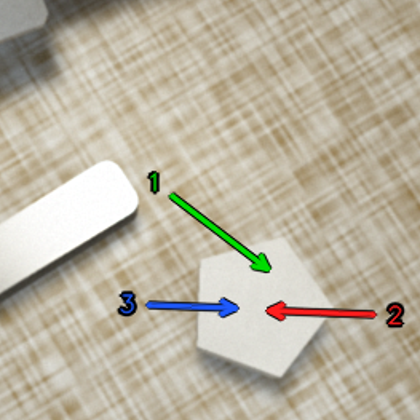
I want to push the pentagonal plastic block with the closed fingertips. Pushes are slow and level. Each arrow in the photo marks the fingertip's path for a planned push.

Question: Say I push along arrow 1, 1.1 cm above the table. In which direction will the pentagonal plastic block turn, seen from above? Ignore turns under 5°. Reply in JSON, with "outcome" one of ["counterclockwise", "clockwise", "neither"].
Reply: {"outcome": "clockwise"}
